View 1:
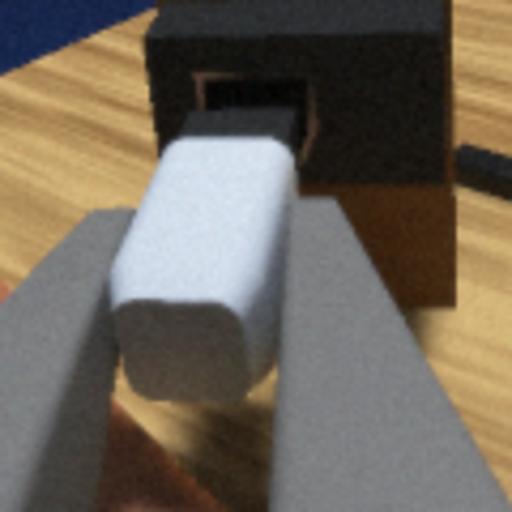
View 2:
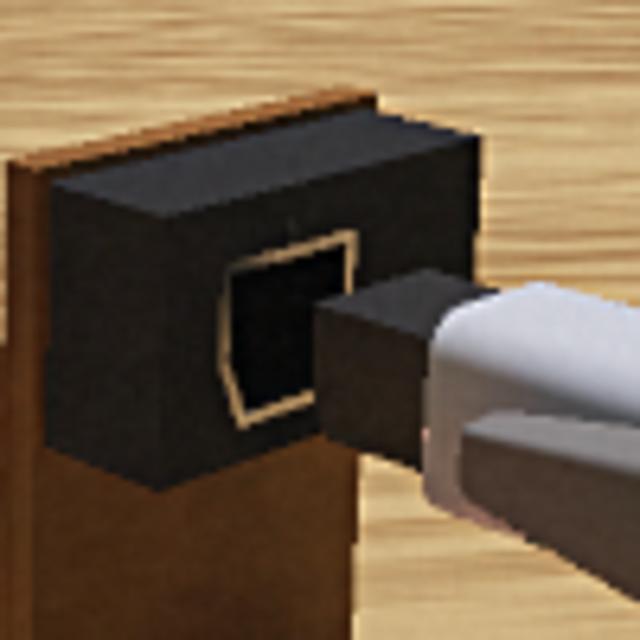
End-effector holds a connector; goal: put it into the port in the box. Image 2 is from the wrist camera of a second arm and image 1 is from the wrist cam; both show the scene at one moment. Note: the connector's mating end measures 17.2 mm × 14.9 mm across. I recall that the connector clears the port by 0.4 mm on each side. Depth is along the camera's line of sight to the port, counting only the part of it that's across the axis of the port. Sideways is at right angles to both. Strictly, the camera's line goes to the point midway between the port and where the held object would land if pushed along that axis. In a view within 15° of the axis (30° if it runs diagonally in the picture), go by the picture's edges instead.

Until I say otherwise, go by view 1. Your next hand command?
It's lined up and straight, so push it straight in.
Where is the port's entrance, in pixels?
(258, 120)
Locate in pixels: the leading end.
(247, 149)
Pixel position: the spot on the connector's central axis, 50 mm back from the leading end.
(187, 336)
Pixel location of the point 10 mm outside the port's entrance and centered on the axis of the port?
(249, 147)
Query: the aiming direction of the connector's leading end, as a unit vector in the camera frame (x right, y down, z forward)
[0.01, -0.39, 0.92]
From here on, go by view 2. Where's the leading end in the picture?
(367, 355)
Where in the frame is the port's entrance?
(287, 329)
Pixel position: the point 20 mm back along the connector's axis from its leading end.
(528, 407)
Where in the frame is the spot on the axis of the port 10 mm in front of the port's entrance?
(361, 353)
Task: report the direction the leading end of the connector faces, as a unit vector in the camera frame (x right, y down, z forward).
[-0.69, -0.20, 0.70]
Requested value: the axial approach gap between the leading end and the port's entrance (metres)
0.0108 m
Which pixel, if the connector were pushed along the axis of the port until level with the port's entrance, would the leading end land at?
(286, 329)
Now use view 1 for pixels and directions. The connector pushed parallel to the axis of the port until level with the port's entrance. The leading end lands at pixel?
(257, 120)
